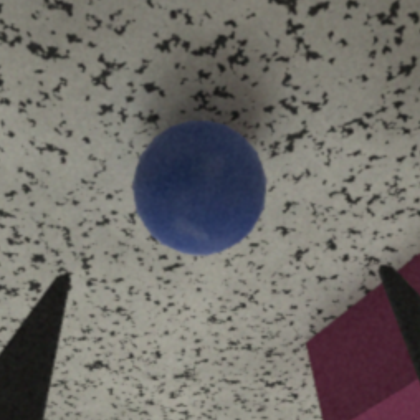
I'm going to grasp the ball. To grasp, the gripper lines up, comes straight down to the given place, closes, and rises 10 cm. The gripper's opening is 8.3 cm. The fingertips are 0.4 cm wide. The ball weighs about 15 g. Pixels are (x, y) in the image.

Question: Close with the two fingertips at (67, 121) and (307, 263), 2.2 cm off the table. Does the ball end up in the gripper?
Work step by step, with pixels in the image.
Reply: Way in: clear.
The fingers overlap it by 1.4 cm from their tips.
Width at the pads: 3.5 cm
Once gripped, the pads press on it about 10° from head-on.
Weight: about 15 g
Center of mass: (199, 187), 0.1 cm horizontally from the middle of where it's gripped
The pads can hold that.
Answer: Yes
